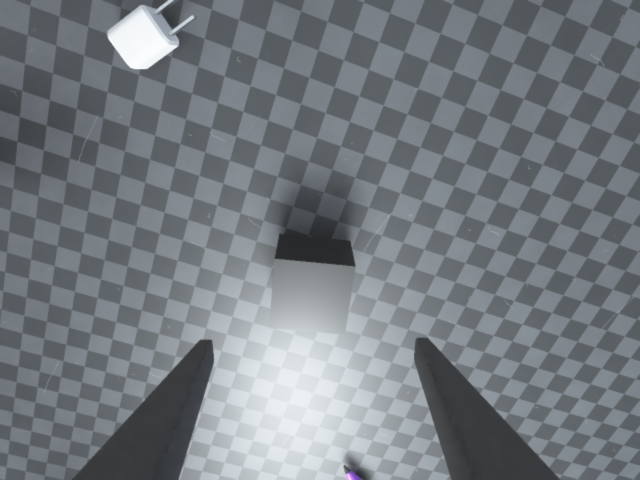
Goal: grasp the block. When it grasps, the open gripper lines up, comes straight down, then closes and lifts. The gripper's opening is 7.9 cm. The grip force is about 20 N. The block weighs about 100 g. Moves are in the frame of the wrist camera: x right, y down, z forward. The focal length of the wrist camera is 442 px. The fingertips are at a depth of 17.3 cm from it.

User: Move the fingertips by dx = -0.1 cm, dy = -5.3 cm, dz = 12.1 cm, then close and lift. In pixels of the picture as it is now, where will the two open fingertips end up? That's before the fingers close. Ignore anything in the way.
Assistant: [255, 224] and [373, 224]

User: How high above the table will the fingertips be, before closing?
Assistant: 1.7 cm

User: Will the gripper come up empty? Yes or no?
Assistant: Yes

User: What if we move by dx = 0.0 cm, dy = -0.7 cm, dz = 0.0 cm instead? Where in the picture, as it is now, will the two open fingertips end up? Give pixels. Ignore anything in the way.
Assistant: [213, 332] and [414, 331]
